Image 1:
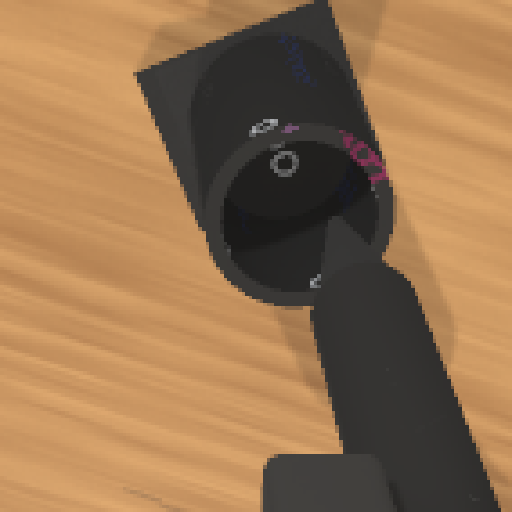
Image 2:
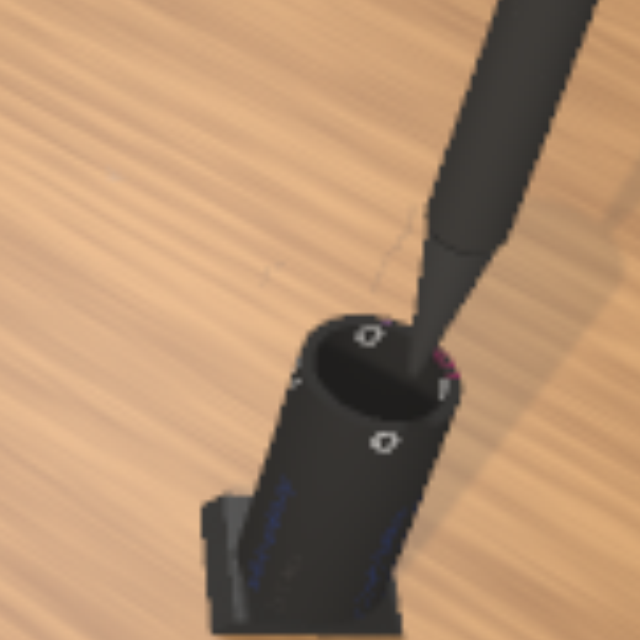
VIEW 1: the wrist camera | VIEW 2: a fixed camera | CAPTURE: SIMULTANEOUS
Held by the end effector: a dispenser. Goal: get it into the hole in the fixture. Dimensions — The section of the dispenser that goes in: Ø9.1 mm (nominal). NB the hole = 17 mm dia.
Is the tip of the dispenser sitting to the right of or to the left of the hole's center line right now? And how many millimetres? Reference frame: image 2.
Right, 3.7 mm
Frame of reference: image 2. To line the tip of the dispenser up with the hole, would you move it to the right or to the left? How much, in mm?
Left, 3.7 mm
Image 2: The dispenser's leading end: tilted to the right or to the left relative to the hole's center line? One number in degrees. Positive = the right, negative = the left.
0
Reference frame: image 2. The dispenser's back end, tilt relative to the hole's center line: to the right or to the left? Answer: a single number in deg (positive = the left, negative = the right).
0
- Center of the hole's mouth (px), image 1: (299, 218)
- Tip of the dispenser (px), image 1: (336, 224)
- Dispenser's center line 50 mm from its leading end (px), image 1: (404, 437)
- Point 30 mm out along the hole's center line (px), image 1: (330, 331)
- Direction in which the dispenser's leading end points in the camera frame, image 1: [-0.01, -0.55, 0.84]
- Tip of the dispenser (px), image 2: (413, 371)
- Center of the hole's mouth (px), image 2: (380, 372)
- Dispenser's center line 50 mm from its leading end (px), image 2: (530, 48)
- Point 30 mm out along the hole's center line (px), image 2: (446, 188)
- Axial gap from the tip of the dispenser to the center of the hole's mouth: 2.1 mm
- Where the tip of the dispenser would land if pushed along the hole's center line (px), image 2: (409, 383)
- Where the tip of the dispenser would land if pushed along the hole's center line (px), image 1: (333, 217)
